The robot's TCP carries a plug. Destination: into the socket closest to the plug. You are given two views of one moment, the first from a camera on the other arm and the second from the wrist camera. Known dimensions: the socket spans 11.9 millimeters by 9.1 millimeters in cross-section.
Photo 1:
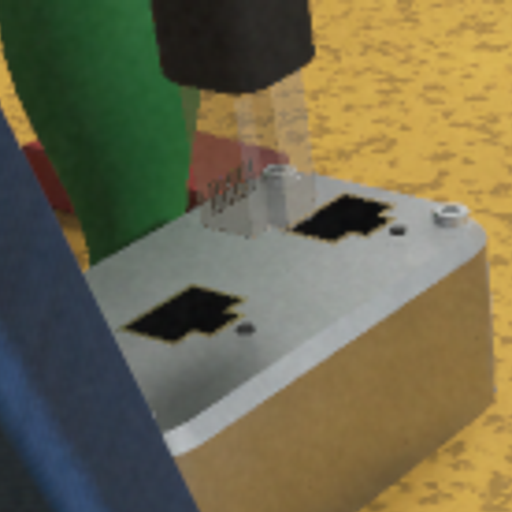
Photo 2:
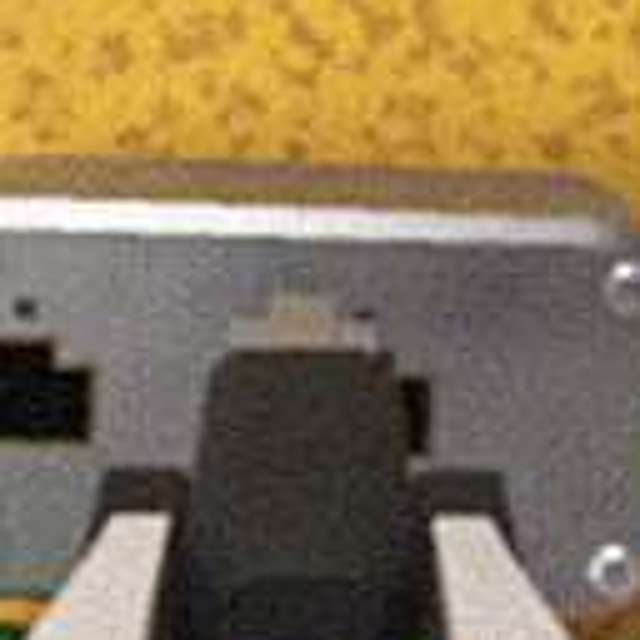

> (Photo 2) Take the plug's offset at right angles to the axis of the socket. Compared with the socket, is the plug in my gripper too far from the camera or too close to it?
It's too close to the camera.
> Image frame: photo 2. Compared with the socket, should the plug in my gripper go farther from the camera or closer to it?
It should go farther from the camera.
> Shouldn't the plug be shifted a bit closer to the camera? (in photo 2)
No
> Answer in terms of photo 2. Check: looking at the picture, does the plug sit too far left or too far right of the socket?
Too far left
